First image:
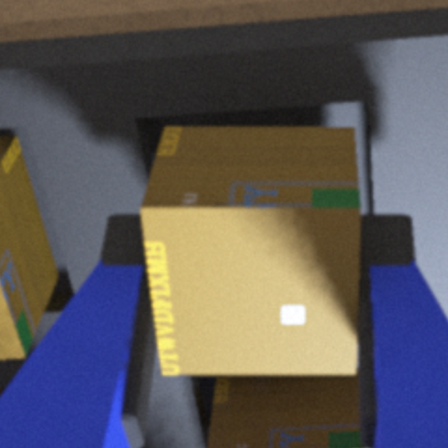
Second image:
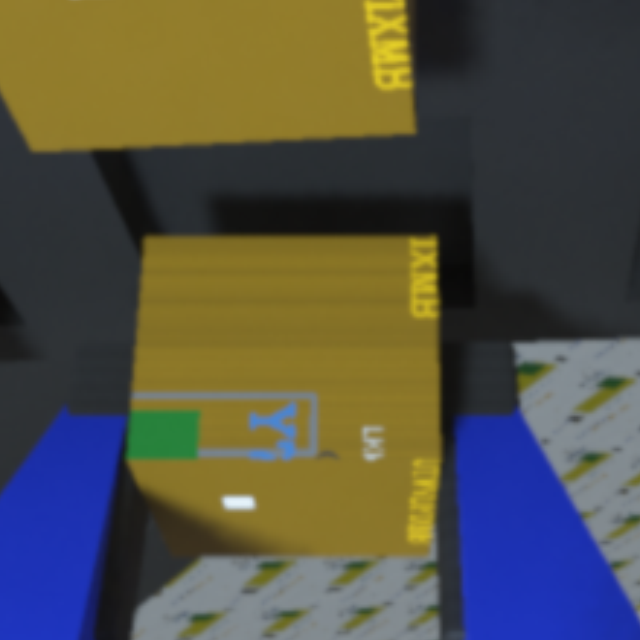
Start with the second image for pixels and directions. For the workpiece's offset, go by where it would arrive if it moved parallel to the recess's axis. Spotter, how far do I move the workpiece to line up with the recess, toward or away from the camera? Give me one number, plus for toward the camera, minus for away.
+4.2 mm
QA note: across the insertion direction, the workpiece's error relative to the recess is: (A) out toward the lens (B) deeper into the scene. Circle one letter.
B
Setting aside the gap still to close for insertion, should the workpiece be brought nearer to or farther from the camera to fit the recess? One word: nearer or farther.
nearer
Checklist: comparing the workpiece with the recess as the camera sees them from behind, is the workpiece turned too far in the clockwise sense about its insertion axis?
Yes
